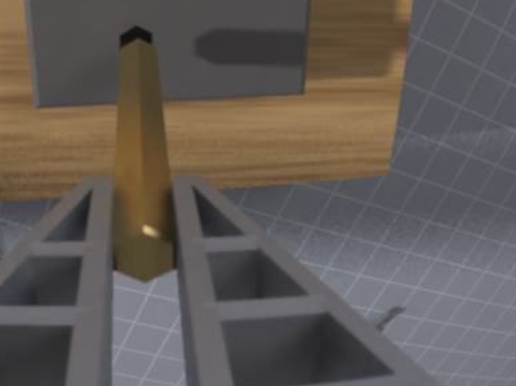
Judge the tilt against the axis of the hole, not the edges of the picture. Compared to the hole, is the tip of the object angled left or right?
Right.
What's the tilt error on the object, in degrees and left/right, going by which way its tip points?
3° right
